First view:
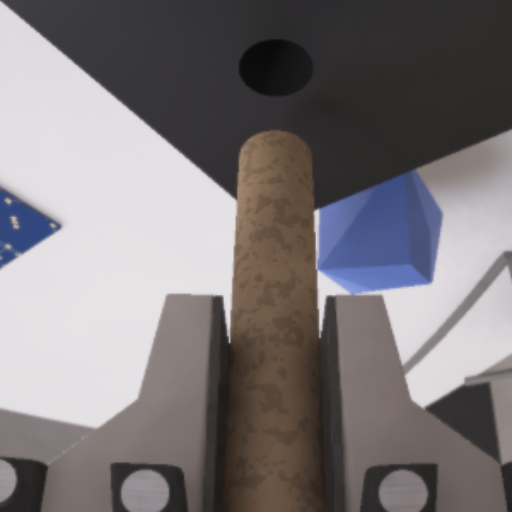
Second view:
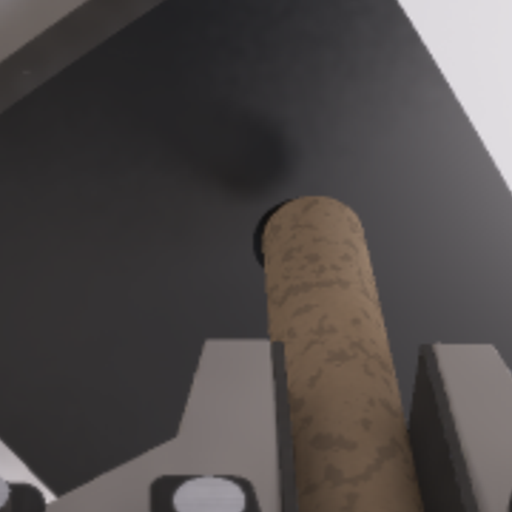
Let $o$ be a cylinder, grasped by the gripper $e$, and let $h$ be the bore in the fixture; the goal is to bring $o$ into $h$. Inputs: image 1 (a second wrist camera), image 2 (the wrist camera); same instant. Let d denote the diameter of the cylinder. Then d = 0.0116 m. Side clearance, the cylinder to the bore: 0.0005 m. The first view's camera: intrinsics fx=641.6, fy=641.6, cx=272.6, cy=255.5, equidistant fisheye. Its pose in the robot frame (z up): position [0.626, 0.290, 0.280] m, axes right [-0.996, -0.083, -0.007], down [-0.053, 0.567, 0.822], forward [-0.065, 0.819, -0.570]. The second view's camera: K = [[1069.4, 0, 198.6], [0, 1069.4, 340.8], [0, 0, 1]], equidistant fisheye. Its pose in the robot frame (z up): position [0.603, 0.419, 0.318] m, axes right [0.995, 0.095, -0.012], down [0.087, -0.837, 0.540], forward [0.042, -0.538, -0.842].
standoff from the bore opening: 13.2 mm
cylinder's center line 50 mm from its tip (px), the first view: (274, 456)

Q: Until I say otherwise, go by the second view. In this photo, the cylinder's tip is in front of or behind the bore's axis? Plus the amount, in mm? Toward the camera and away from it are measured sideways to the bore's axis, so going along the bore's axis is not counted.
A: in front, 7.2 mm

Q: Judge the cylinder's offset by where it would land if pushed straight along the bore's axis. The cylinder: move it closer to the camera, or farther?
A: Farther
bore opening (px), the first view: (276, 68)

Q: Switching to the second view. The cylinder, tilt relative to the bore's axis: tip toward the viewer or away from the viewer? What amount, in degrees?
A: toward, 3 degrees

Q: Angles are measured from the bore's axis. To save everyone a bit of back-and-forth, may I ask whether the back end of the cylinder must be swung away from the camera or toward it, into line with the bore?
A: Toward
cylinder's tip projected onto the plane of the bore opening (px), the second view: (304, 190)
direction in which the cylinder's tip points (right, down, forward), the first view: [0.01, -0.79, 0.61]
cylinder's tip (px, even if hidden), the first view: (275, 155)
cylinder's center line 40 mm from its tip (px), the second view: (347, 477)
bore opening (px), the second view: (301, 242)
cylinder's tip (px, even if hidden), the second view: (313, 238)
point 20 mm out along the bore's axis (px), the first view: (275, 154)
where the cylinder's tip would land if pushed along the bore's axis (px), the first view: (275, 101)
